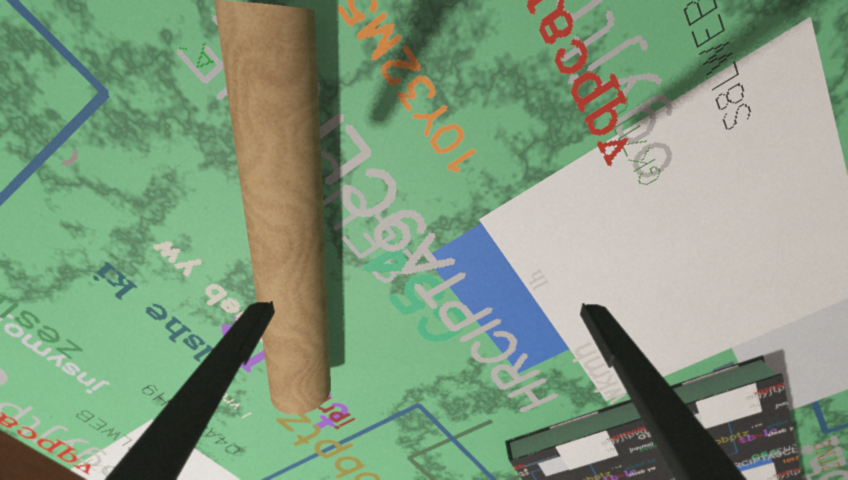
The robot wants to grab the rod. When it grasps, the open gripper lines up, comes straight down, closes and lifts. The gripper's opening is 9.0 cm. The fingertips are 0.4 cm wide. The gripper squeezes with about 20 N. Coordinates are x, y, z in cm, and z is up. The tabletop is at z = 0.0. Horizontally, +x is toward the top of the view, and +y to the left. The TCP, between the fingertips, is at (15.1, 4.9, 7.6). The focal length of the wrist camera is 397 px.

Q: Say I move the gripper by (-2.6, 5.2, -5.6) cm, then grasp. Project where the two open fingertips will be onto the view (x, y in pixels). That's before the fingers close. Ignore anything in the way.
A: (211, 278) and (411, 279)

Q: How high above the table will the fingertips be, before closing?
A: 2.0 cm

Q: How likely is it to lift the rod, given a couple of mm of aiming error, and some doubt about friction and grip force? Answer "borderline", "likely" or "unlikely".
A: borderline
